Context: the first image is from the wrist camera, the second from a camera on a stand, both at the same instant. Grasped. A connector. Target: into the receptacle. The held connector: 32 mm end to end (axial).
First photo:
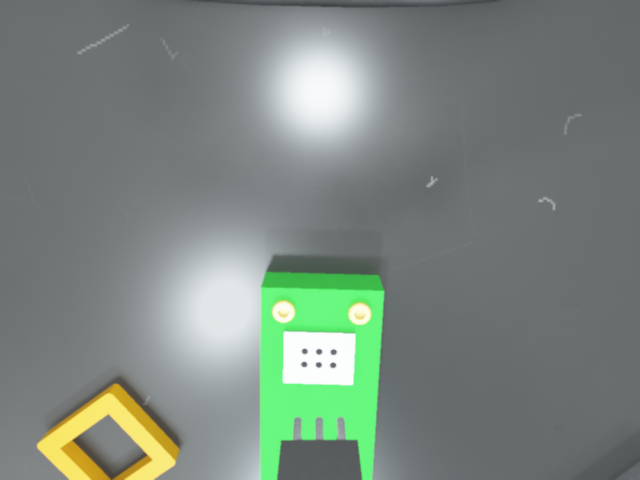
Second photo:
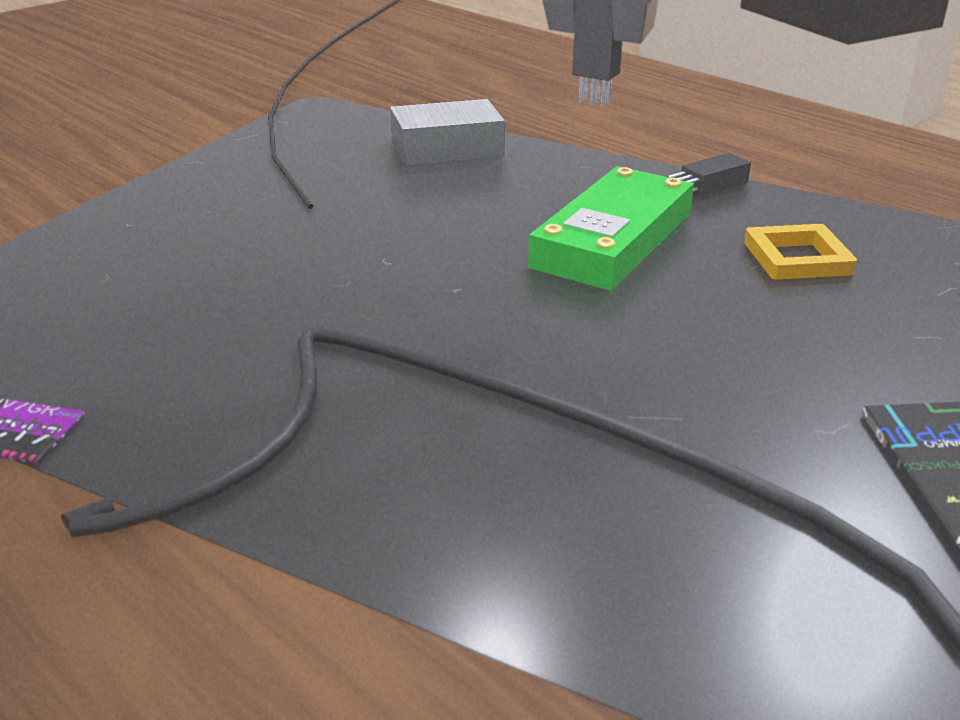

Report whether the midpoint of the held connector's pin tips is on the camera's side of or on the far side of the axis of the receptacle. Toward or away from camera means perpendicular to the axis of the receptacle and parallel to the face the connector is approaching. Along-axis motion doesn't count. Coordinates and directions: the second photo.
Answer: camera's side
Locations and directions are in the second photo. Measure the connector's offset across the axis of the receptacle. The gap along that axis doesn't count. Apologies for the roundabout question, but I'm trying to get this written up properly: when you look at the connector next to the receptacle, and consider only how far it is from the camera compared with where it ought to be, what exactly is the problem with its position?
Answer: It's too close to the camera
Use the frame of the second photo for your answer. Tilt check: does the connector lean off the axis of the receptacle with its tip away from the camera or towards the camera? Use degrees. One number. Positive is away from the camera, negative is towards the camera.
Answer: 0
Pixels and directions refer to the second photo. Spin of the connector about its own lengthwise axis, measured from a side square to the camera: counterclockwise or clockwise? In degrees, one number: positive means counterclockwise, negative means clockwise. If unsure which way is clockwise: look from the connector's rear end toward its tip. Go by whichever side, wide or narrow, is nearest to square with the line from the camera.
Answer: -23
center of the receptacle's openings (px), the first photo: (318, 358)
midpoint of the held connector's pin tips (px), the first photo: (319, 429)
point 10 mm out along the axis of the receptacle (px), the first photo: (318, 379)
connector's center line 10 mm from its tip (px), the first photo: (319, 469)
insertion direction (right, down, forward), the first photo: [0.00, -0.26, 0.97]
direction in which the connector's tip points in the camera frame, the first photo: [0.00, -0.26, 0.96]
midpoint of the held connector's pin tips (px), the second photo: (594, 102)
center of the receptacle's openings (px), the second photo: (596, 221)
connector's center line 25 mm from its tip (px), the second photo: (599, 14)
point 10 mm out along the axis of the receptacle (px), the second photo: (598, 192)
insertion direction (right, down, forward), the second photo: [-0.01, 0.84, 0.54]
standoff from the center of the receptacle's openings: 41.2 mm
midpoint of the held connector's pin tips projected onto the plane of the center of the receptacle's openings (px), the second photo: (585, 231)
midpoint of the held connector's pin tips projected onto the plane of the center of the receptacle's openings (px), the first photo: (319, 326)
